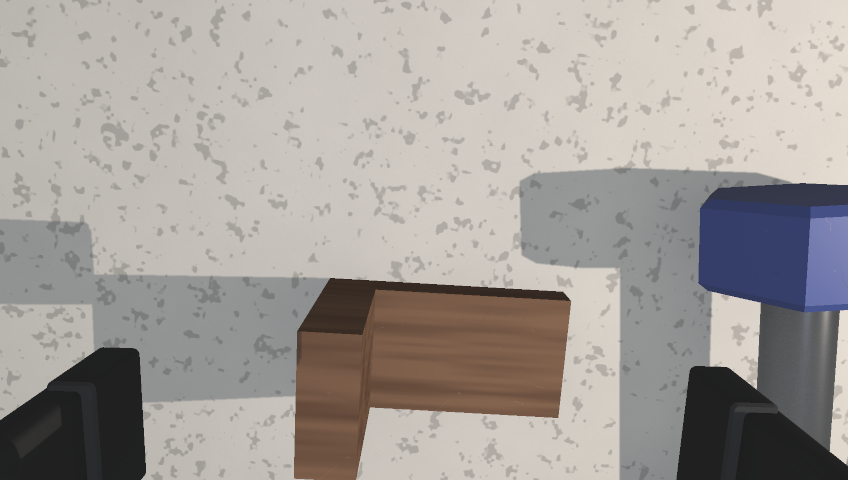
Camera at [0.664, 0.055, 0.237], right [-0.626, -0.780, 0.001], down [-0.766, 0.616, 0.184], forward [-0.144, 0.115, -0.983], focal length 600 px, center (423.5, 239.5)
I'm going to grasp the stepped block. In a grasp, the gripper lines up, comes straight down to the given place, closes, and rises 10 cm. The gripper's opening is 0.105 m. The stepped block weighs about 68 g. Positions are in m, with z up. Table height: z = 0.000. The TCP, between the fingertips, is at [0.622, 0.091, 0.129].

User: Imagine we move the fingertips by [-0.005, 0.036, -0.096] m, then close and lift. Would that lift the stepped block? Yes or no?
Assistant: Yes

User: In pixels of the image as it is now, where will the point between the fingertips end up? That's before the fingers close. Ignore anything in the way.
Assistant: [349, 360]
